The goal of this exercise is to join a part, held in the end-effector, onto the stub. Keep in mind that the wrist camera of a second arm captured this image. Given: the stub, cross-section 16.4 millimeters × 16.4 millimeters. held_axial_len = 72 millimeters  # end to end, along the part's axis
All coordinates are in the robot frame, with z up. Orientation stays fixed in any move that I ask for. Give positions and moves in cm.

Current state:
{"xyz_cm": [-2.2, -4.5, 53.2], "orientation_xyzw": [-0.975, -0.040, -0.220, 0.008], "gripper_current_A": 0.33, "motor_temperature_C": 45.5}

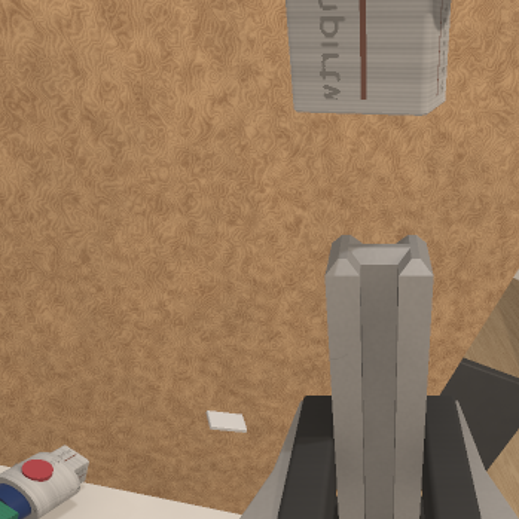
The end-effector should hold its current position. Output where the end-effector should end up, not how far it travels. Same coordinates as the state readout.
[-2.2, -4.5, 53.2]
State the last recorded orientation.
[-0.975, -0.040, -0.220, 0.008]
